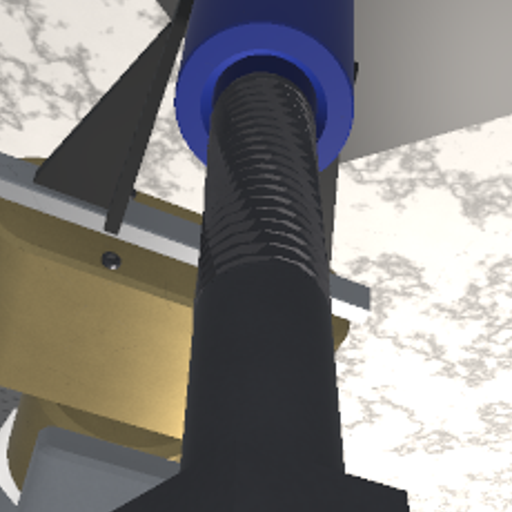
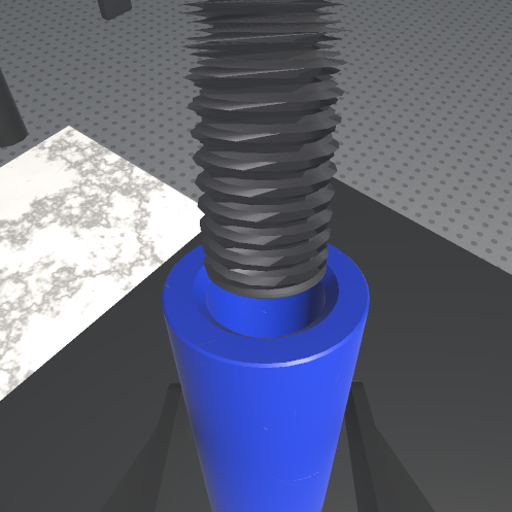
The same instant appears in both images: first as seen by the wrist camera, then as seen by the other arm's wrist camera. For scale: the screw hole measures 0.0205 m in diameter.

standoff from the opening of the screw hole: 3.7 mm
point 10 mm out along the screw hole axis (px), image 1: [260, 142]
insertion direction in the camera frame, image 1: [0.06, -0.81, 0.58]
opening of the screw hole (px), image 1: [263, 111]
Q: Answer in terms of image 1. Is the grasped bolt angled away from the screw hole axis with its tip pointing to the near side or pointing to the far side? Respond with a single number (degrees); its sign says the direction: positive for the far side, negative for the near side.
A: 8.2
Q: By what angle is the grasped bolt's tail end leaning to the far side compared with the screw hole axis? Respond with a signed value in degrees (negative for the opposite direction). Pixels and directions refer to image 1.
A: -8.2
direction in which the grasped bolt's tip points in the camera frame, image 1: [0.00, -0.72, 0.69]
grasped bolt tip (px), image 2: [265, 267]
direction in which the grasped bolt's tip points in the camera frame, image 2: [0.00, 0.82, 0.58]
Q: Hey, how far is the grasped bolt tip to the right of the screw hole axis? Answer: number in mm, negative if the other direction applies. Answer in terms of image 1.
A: 0.0
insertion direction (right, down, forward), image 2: [0.00, 0.72, 0.69]
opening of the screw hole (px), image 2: [265, 284]
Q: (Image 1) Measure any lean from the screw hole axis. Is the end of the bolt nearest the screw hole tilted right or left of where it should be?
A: left
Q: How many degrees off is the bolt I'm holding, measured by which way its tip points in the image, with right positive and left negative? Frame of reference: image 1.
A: -2.6°
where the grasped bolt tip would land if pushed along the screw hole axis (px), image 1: [263, 112]
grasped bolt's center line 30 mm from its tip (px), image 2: [265, 48]
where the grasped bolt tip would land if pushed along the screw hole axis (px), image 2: [266, 285]
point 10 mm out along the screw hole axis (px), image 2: [265, 234]
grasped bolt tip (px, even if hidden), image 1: [262, 123]
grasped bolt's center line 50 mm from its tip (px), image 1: [262, 270]
